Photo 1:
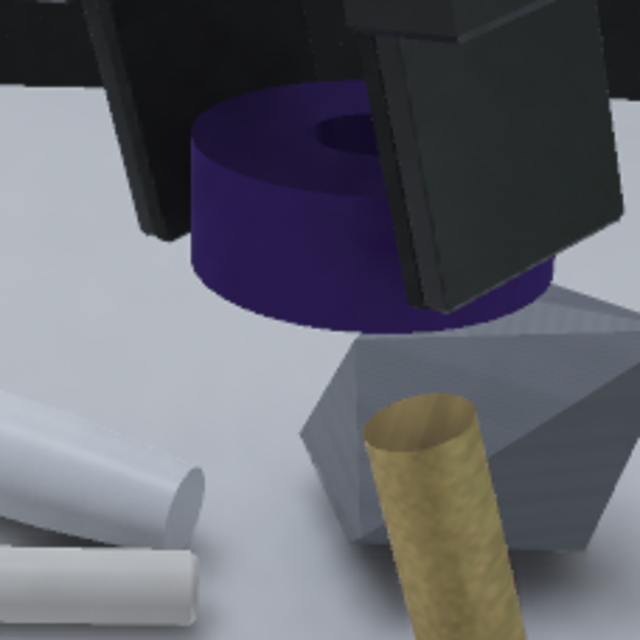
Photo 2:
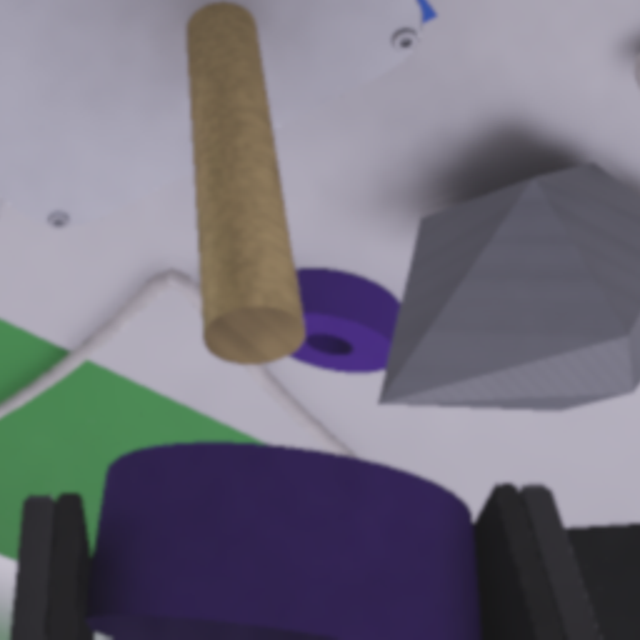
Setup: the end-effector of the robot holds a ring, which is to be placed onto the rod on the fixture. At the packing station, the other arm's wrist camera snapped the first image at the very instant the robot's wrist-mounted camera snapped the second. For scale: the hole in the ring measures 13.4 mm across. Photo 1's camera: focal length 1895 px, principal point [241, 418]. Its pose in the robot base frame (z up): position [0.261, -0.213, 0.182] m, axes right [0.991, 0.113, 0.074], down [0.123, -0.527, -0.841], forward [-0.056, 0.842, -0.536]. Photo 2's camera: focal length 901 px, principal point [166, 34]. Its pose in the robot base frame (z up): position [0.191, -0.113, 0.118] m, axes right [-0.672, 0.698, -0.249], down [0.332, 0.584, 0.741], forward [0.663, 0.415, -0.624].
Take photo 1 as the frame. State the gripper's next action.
Tilt the ring's tail end 15° left, pivoting on its leading end. Move the ring 0.9 mm right and 0.8 mm toward the camera. Then slide it straight on.
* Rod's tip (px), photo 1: [419, 422]
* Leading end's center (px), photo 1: [371, 261]
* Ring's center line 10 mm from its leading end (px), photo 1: [375, 169]
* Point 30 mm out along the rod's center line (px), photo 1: [357, 165]
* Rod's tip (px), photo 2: [254, 336]
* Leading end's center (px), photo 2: [283, 496]
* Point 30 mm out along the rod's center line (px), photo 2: [284, 615]
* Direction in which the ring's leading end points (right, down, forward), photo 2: [0.13, -0.77, 0.63]
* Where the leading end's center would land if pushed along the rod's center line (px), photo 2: [264, 335]
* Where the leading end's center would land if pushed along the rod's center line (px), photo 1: [409, 420]
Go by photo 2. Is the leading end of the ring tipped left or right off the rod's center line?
Right
